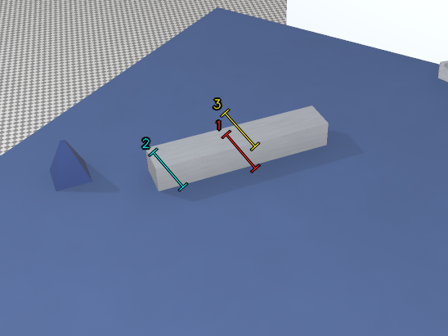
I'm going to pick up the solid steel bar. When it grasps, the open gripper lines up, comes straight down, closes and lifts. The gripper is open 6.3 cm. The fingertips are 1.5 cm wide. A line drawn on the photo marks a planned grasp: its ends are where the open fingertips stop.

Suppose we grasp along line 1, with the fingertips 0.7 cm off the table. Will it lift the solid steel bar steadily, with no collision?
Yes
